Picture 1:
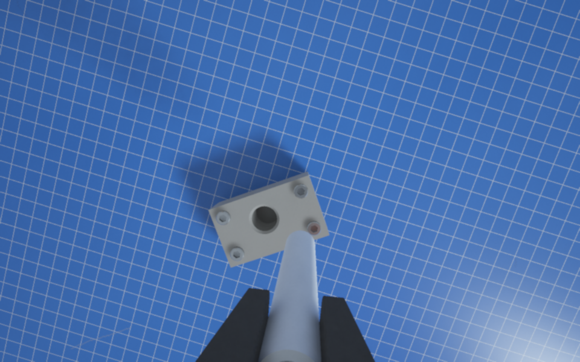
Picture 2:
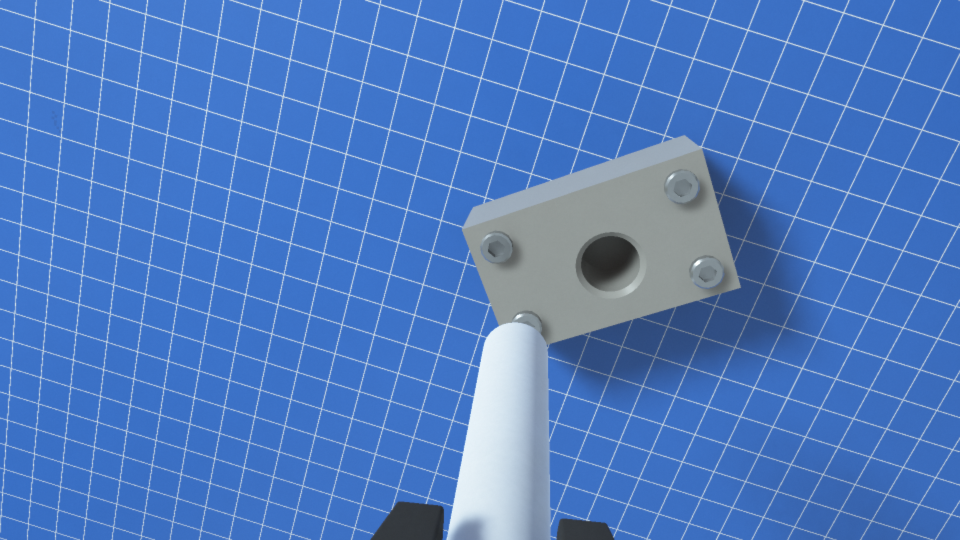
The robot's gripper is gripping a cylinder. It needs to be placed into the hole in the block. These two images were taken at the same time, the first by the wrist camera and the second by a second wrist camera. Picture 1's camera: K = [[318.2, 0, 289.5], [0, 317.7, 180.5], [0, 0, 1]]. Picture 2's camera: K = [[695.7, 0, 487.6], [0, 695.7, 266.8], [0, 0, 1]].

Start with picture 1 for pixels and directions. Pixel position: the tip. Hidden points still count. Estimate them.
(300,243)
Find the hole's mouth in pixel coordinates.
(264,219)
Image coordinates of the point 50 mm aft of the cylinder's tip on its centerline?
(292,331)
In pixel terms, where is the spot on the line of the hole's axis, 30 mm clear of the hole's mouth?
(254,239)
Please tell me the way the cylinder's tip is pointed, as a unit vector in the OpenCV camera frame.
[0.06, -0.12, 0.99]
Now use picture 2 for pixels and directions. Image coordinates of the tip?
(515,349)
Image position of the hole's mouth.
(610,265)
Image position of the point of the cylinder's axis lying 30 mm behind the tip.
(505,467)
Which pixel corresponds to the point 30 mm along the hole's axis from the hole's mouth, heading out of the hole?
(624,324)
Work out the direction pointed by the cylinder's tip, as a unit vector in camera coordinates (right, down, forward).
[0.07, -0.31, 0.95]
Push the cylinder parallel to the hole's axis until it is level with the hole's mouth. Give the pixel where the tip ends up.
(526,269)
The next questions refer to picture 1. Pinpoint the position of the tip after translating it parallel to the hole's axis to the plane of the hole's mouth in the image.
(300,217)
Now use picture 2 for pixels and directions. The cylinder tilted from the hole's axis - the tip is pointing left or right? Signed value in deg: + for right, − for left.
-1
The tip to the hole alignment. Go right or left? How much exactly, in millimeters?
Right, 16.7 mm
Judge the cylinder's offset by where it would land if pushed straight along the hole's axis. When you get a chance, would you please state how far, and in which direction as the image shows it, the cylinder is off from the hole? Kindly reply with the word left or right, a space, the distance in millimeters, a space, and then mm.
left 16.7 mm
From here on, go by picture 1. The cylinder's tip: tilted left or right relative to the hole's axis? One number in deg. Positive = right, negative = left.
1
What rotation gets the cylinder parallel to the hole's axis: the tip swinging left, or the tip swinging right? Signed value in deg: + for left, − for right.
1
